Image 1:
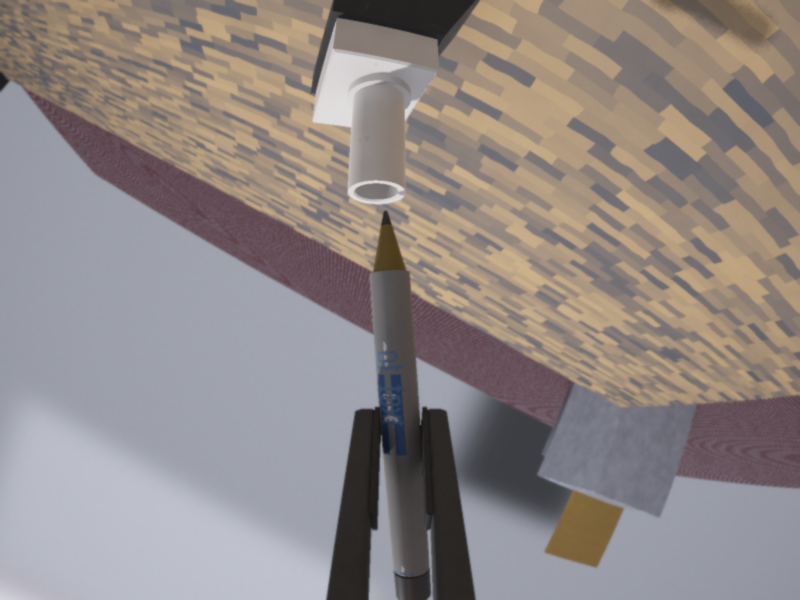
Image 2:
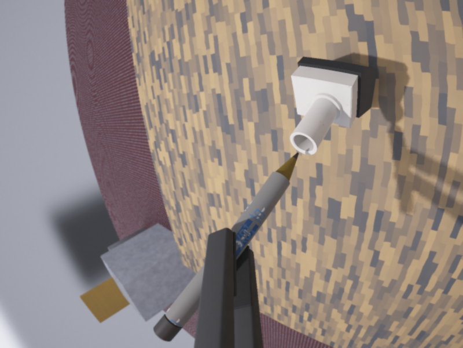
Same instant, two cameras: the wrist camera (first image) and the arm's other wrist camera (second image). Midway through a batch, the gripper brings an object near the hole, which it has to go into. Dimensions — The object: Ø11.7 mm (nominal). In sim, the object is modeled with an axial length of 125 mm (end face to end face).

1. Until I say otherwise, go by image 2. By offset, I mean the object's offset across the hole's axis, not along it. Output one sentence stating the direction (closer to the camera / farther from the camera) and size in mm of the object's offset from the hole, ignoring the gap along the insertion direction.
The object is 3 mm farther from the camera.
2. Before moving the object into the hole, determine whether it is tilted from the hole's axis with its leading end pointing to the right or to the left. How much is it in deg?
0°
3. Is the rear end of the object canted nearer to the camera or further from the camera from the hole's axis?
Further
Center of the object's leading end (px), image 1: [385, 210]
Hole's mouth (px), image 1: [376, 192]
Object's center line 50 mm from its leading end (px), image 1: [397, 381]
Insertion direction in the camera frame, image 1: [0.00, -0.99, 0.15]
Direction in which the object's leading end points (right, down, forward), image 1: [-0.07, -1.00, 0.07]
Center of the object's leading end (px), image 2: [298, 152]
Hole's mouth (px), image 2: [303, 143]
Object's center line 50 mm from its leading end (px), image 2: [247, 225]
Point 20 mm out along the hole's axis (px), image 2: [286, 169]
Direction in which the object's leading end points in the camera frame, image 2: [0.59, -0.77, 0.25]
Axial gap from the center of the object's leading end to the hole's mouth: 5 mm
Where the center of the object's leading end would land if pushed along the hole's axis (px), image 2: [301, 147]
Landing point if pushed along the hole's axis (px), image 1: [385, 195]
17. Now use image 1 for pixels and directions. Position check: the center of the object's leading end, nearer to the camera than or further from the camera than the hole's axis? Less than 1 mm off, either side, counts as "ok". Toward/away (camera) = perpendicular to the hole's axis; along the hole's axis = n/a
Further
